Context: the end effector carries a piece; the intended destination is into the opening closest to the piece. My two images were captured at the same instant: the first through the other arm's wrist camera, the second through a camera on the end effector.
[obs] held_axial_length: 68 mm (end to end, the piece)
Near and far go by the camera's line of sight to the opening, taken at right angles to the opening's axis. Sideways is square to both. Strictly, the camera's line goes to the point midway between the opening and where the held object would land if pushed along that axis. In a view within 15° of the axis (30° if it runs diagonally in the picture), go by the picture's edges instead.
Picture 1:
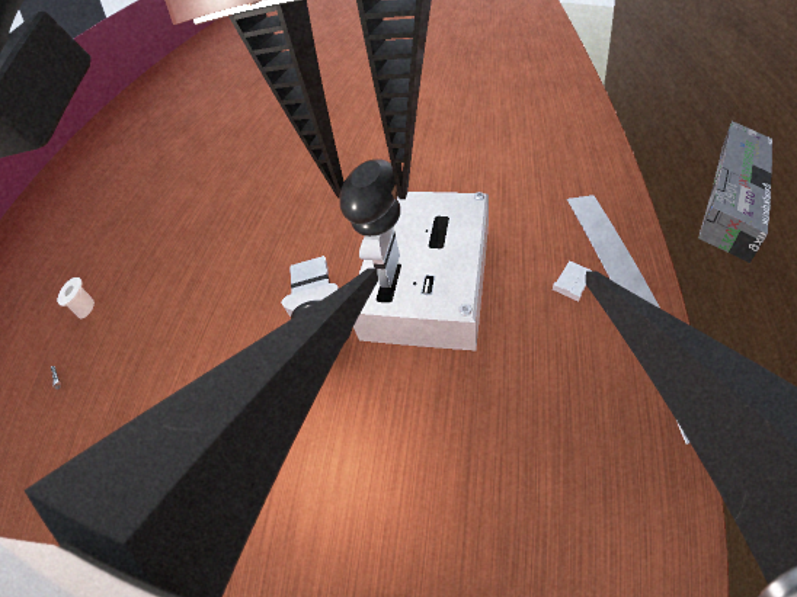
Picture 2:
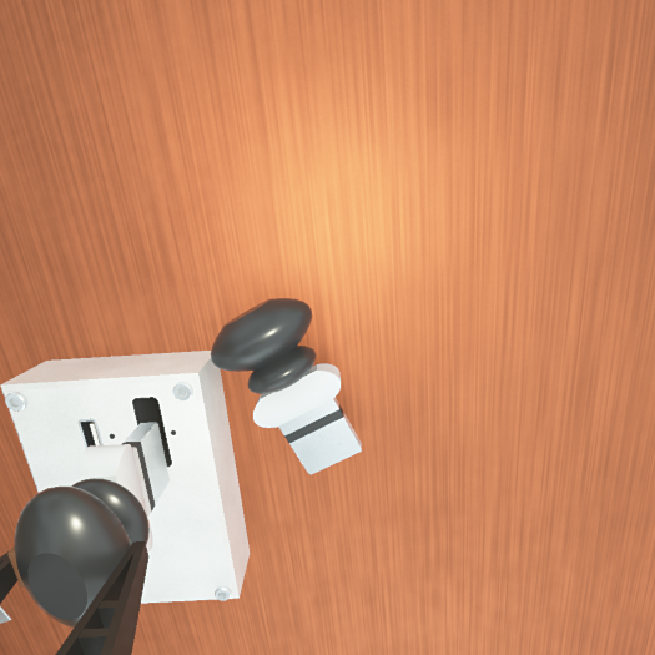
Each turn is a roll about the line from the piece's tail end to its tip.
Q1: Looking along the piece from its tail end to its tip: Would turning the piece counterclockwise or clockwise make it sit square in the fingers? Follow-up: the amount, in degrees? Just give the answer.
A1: 0°
